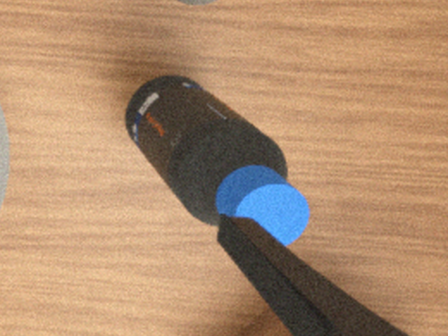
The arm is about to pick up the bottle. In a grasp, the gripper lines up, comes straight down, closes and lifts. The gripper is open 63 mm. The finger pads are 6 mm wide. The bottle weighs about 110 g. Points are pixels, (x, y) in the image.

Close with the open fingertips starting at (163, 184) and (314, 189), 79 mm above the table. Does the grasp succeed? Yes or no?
Yes
